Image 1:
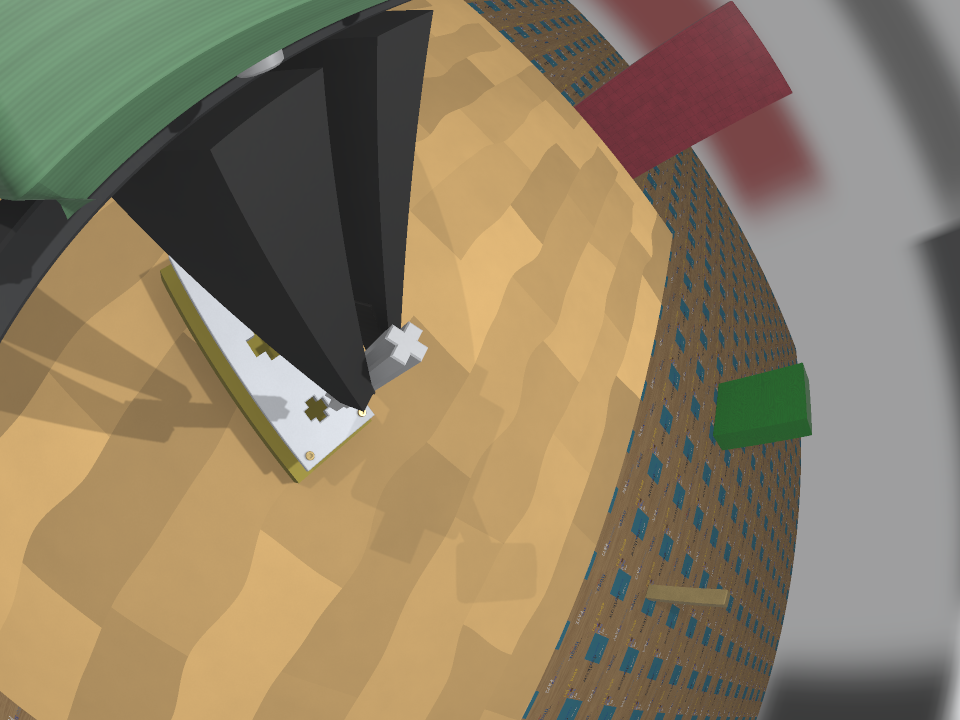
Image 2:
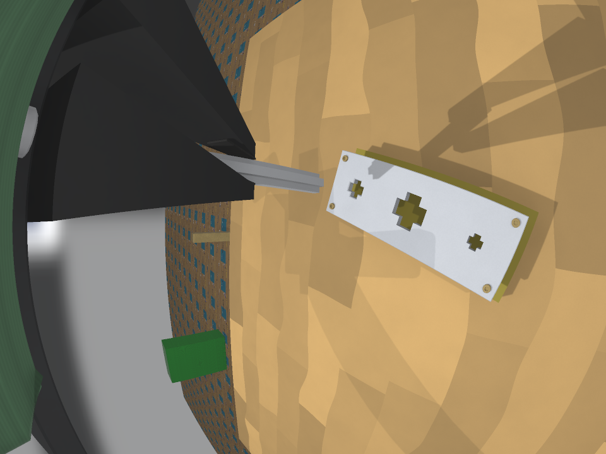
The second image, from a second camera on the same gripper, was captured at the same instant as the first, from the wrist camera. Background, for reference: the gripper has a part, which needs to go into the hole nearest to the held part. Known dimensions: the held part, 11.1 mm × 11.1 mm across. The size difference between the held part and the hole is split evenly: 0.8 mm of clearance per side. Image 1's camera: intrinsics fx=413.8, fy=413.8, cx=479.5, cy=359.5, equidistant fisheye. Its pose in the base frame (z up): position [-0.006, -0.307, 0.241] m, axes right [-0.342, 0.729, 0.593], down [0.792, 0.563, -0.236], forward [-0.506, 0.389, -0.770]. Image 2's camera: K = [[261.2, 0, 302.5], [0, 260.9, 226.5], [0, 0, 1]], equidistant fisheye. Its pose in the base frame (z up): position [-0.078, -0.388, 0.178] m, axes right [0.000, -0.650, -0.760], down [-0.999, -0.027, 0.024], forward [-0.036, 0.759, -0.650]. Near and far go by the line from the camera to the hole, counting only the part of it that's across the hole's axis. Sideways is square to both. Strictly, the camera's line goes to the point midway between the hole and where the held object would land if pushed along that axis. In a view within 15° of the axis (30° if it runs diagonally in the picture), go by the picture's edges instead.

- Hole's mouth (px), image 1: (317, 408)
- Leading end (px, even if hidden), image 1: (337, 397)
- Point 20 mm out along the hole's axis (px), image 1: (327, 403)
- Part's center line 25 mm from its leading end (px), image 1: (352, 386)
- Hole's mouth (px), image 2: (355, 188)
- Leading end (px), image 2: (317, 183)
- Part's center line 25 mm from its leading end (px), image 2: (285, 178)
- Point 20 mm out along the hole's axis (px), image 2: (335, 186)
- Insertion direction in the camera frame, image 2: [0.76, -0.02, 0.65]
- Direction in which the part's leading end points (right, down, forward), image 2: [0.71, 0.01, 0.71]
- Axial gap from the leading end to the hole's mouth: 36 mm
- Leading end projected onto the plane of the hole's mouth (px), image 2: (355, 188)
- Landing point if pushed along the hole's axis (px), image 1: (317, 408)

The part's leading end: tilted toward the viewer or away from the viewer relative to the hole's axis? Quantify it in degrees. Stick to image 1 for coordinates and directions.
4° away

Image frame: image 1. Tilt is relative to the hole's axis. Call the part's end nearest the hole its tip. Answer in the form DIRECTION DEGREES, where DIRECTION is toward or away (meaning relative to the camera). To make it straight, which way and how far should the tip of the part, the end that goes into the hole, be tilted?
toward 4

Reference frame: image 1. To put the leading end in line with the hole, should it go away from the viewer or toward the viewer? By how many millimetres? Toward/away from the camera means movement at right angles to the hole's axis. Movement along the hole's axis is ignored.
0 mm

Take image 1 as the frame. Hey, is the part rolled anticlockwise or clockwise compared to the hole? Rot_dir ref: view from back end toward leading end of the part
Anticlockwise

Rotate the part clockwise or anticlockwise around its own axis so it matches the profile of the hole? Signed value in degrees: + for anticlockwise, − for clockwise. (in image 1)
-23

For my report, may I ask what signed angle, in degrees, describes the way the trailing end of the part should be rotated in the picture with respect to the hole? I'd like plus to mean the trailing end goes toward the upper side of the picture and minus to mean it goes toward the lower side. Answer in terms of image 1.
-3°

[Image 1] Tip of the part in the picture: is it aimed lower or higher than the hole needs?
lower
